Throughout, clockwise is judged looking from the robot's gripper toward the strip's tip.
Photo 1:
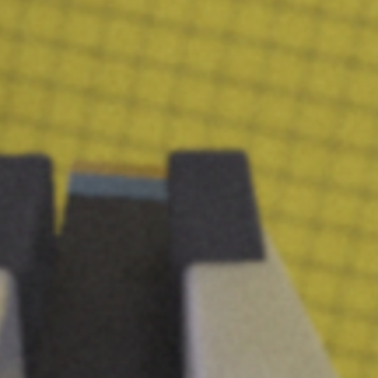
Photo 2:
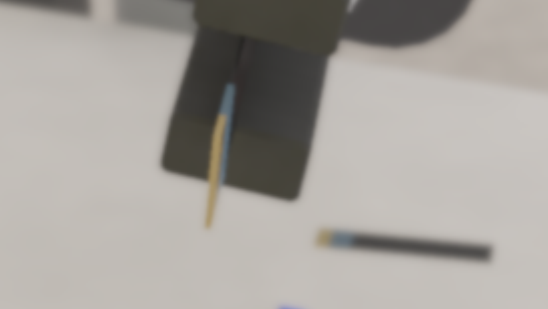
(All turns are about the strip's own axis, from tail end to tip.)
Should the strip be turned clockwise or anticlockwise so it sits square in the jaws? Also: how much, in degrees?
6° anticlockwise
